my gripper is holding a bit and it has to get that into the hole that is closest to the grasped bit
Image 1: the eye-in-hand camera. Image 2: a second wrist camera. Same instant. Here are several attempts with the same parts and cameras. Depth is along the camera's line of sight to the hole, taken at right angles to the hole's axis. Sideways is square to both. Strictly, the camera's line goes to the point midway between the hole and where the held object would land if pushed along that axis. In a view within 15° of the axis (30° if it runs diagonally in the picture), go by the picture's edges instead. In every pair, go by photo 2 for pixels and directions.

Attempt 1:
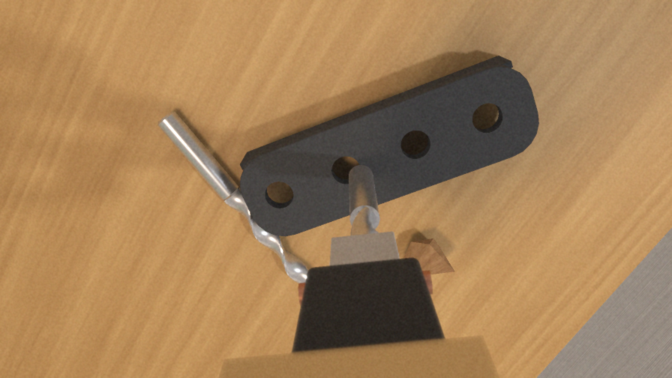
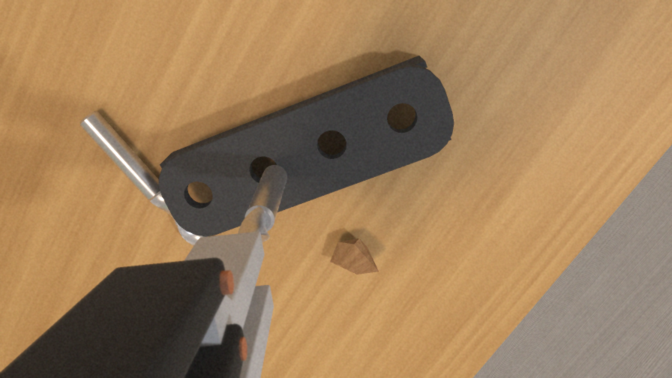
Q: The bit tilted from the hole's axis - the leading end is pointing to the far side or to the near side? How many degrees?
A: far side, 0.1°

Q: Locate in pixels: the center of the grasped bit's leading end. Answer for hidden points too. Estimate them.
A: (275, 175)

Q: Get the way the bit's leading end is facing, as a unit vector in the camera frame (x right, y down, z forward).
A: [0.01, -0.34, 0.94]

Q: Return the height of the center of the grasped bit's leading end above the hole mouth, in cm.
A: 0.95 cm

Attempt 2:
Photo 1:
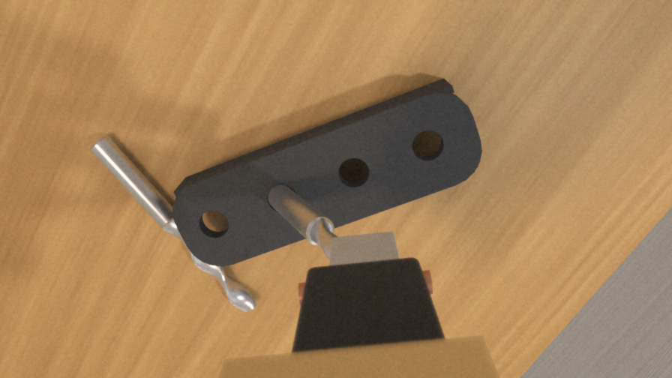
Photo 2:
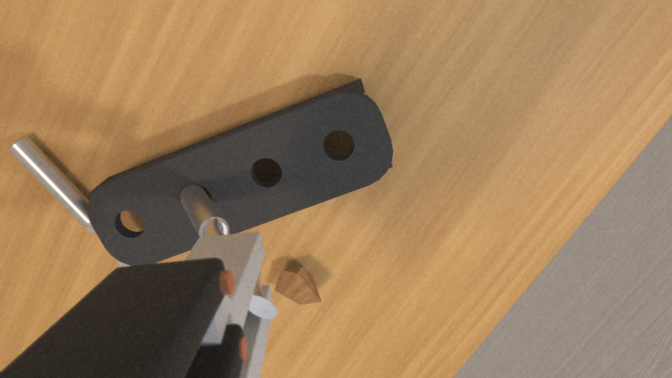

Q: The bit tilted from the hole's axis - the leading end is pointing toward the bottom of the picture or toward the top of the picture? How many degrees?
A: down, 4.4°

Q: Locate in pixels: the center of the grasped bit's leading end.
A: (192, 196)

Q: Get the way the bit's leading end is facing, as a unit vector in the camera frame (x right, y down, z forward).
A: [-0.39, -0.24, 0.89]

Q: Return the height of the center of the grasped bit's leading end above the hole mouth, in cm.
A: 0.19 cm

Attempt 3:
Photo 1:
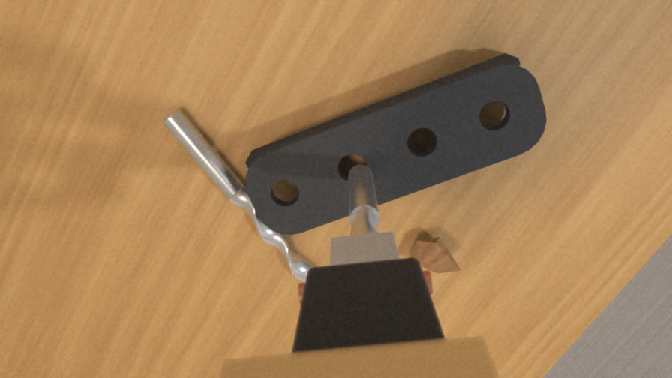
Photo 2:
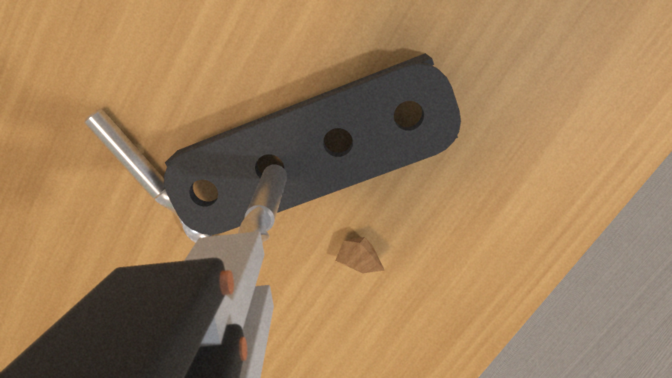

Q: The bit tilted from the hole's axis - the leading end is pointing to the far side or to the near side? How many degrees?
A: near side, 0.2°

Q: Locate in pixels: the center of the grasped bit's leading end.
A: (275, 175)

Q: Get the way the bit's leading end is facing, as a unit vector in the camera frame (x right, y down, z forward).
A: [0.01, -0.34, 0.94]

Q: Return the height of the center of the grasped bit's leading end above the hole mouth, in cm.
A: 0.86 cm
